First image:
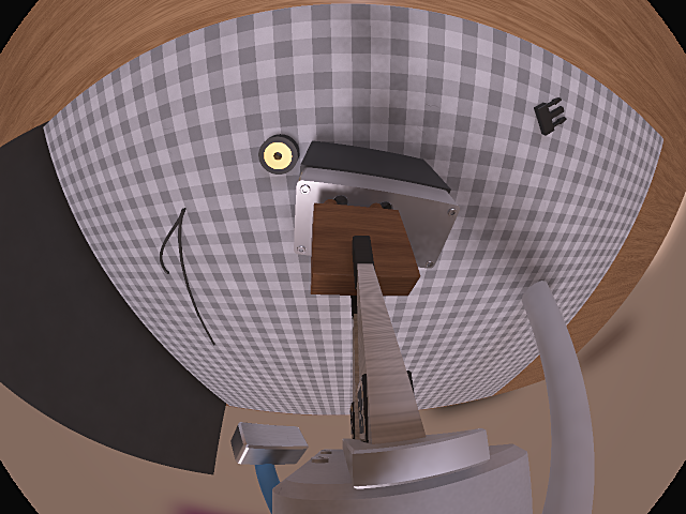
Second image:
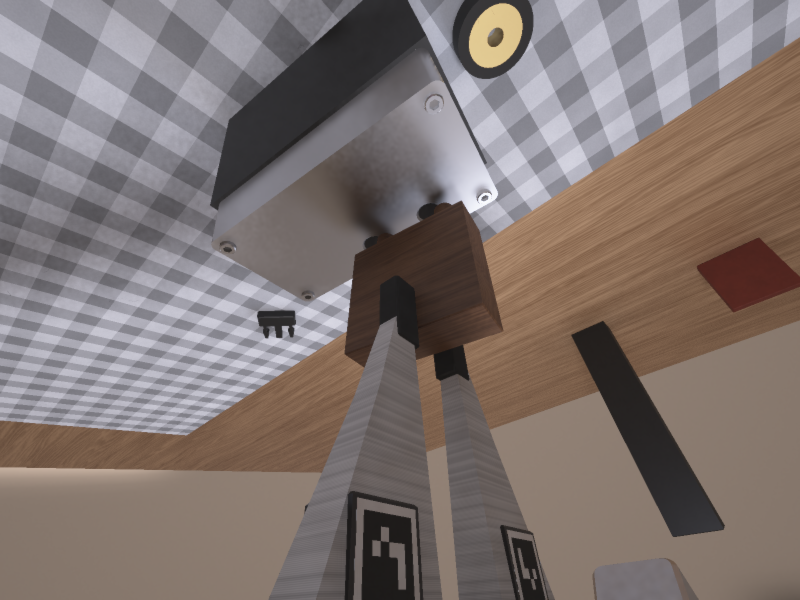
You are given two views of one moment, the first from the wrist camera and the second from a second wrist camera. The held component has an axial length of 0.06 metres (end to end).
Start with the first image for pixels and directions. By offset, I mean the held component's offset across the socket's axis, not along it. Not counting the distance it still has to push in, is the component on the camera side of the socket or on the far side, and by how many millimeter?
On the camera side, 1.8 mm.
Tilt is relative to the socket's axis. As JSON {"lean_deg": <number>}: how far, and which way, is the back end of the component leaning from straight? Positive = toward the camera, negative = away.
{"lean_deg": -10}
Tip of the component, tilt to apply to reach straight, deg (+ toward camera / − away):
-10°
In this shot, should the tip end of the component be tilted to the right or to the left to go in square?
It should be tilted to the right.
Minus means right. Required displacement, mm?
-6.1 mm
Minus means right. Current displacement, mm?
6.1 mm
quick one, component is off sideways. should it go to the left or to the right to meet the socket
to the right
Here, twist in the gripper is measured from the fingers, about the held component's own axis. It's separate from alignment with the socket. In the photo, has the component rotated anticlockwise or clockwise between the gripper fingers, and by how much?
It has rotated 8° clockwise between the fingers.
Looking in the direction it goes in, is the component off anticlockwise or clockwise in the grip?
clockwise
